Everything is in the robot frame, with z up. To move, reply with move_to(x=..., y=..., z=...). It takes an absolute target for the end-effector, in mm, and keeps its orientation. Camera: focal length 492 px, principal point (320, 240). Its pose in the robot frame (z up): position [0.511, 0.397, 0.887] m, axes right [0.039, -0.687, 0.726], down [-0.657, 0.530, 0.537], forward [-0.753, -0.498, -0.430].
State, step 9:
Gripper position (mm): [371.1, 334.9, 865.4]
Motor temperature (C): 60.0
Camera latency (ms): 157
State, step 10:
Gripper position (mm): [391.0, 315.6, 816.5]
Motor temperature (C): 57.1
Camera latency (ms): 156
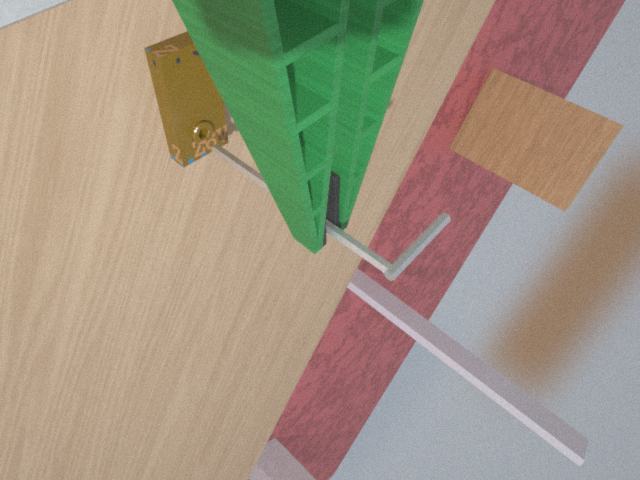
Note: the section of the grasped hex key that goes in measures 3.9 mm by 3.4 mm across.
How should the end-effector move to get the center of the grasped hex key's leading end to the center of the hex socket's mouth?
move_to(x=392.6, y=314.3, z=808.9)
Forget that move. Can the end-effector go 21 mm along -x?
move_to(x=370.0, y=315.6, z=816.5)
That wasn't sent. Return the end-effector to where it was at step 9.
move_to(x=371.1, y=334.9, z=865.4)
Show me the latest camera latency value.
156 ms
